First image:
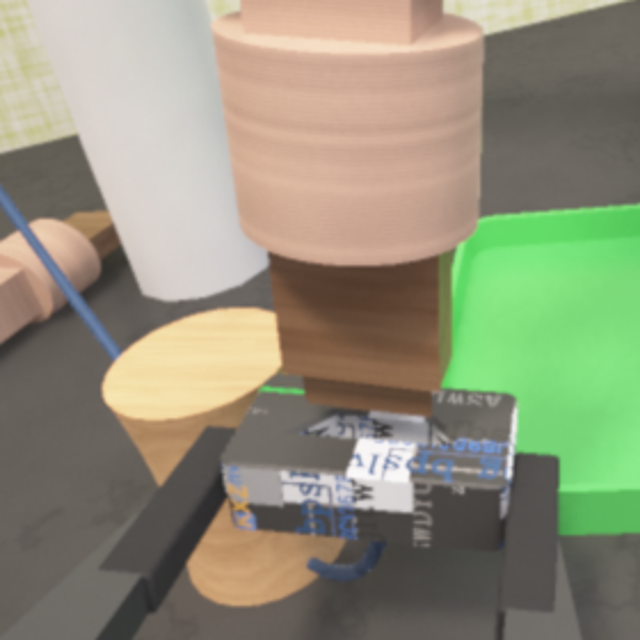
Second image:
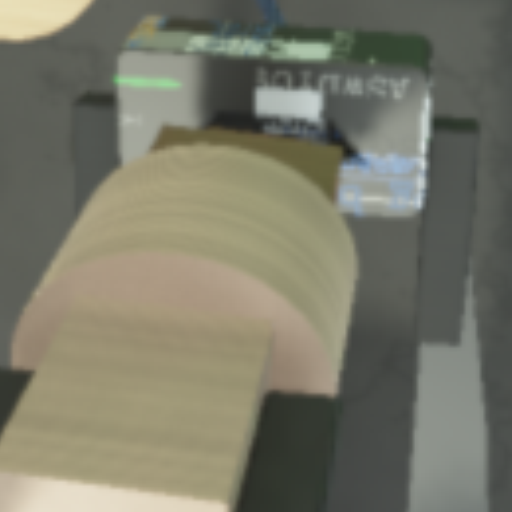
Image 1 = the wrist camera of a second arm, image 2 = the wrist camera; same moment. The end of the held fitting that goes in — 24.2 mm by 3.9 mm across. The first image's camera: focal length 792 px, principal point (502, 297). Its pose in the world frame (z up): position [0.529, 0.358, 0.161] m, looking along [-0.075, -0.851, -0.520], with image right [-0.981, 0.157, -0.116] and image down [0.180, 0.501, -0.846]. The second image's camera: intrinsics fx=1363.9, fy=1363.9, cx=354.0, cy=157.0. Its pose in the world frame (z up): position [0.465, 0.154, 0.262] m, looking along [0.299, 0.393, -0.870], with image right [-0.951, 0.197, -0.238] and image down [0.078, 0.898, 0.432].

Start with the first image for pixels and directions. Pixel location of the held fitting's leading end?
(371, 404)
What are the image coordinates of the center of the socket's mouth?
(380, 425)
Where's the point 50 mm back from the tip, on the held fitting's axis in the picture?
(356, 149)
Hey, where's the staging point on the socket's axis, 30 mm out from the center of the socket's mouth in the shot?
(373, 288)
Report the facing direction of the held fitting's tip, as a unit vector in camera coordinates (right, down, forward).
[-0.04, 0.86, 0.50]
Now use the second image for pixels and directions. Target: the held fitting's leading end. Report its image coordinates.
(258, 144)
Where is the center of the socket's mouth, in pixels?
(272, 137)
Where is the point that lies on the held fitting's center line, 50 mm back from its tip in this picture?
(201, 299)
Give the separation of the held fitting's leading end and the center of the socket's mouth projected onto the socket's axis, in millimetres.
4.5 mm
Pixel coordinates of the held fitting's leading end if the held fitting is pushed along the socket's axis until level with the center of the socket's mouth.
(262, 133)
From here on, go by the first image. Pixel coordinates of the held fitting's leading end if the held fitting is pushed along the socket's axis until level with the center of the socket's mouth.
(372, 422)
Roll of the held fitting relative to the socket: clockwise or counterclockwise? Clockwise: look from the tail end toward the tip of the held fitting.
Clockwise
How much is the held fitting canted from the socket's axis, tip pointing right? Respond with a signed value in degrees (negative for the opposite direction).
0
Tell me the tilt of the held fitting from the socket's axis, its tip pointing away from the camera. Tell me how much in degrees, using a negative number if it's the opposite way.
0
